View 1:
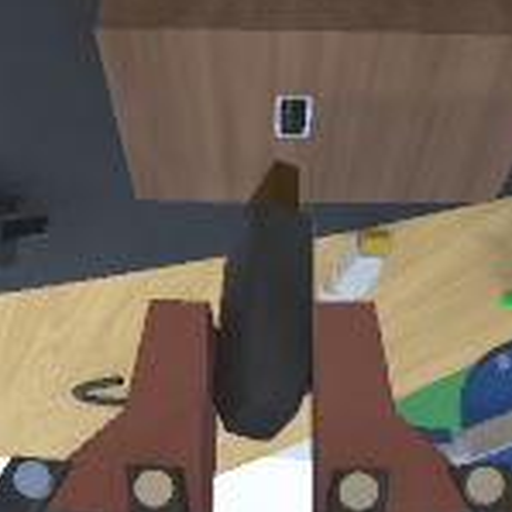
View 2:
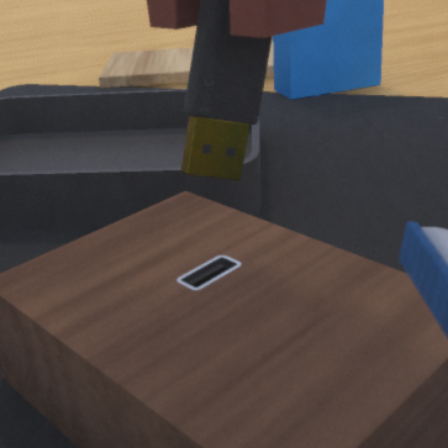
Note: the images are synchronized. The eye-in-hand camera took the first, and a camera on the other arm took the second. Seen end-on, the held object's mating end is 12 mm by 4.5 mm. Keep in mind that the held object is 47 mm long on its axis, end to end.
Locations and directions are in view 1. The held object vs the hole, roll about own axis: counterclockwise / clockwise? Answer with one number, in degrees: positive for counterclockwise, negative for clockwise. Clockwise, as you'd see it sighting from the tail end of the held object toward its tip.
-26

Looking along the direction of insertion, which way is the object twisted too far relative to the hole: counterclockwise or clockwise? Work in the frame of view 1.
clockwise

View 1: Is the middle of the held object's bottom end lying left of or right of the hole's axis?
Left

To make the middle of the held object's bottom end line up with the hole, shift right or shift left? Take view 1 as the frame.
Right

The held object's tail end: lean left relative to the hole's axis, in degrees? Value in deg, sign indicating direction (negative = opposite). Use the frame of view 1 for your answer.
1

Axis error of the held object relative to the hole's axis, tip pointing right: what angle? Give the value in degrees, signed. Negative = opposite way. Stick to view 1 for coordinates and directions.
1

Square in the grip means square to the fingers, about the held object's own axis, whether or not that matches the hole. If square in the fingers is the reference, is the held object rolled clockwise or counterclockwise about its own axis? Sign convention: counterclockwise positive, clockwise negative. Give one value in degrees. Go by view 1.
-29

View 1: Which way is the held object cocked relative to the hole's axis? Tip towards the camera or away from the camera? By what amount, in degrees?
Away, 20°

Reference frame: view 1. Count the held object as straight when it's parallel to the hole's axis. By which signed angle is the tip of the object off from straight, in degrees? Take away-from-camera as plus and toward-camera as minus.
+20°

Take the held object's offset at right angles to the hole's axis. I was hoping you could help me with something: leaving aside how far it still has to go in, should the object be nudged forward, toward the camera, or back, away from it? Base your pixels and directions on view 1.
back
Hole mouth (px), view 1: x=293, y=117
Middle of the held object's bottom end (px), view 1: x=271, y=186
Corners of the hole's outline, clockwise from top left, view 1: x=281, y=97, x=307, y=98, x=304, y=134, x=279, y=134
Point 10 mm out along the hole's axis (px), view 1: x=293, y=161
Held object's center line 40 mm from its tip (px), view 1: x=262, y=376
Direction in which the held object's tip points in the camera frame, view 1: [0.04, -0.57, 0.82]
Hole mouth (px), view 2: x=209, y=272
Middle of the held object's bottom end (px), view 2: x=210, y=176
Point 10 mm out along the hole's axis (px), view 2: x=206, y=229
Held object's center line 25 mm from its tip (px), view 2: x=230, y=56
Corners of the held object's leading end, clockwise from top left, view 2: x=180, y=171, x=233, y=177, x=241, y=180, x=186, y=174
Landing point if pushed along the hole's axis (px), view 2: x=215, y=254
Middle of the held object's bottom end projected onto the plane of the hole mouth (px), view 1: x=272, y=98
